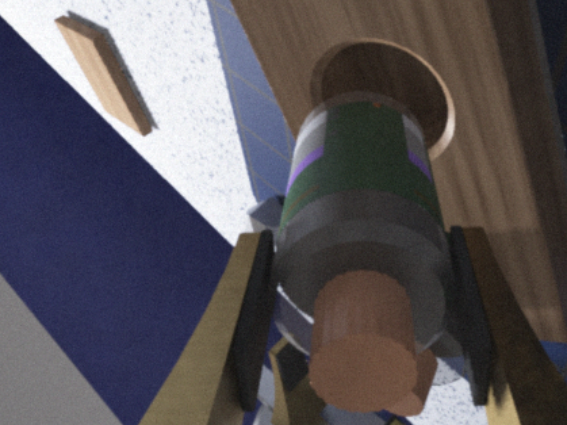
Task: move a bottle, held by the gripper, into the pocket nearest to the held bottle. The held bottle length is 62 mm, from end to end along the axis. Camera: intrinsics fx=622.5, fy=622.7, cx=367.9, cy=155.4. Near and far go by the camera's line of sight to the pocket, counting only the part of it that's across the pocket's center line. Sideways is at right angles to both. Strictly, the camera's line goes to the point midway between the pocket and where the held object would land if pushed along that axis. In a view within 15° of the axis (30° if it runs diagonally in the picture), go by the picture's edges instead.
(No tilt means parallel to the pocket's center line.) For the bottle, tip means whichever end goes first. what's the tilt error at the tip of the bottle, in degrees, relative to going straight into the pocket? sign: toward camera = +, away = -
-21°
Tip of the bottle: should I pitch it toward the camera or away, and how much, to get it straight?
Toward, 21°
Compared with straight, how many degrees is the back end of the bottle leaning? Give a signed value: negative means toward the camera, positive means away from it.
-21°
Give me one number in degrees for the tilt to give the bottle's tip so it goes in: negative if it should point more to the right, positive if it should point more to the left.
-14°
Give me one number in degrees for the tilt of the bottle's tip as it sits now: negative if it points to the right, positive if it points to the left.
+14°
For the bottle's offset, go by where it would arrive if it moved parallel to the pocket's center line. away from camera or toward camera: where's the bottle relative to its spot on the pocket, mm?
toward camera, 0.8 mm
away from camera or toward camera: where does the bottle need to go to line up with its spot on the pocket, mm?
away from camera, 0.8 mm
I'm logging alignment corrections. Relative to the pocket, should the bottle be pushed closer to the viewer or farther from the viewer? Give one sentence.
It should be pushed farther from the viewer.
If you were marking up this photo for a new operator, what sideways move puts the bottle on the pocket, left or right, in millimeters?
Left, 1.3 mm
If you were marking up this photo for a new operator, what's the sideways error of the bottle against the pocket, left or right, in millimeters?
Right, 1.3 mm
